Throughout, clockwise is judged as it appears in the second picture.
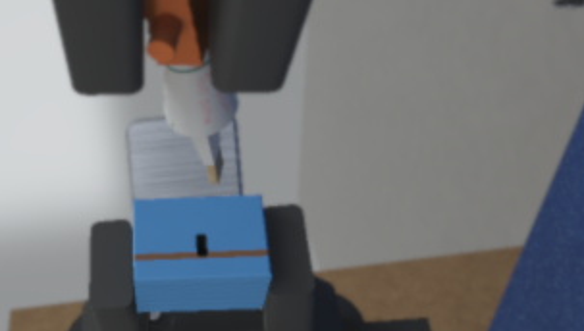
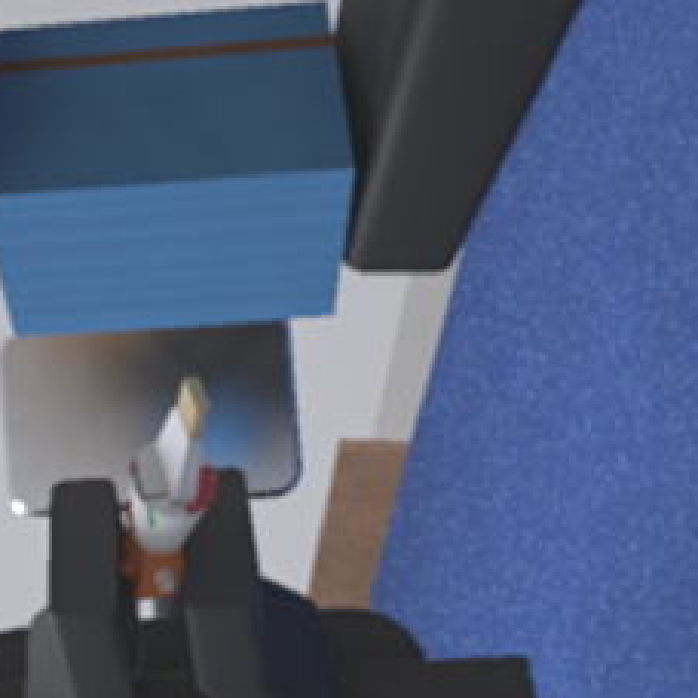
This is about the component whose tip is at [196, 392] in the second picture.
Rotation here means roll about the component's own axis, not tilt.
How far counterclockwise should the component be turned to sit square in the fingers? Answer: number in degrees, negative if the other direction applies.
-15.3

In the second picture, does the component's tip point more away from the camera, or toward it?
Toward

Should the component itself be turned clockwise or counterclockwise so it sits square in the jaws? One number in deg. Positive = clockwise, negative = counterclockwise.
15.3
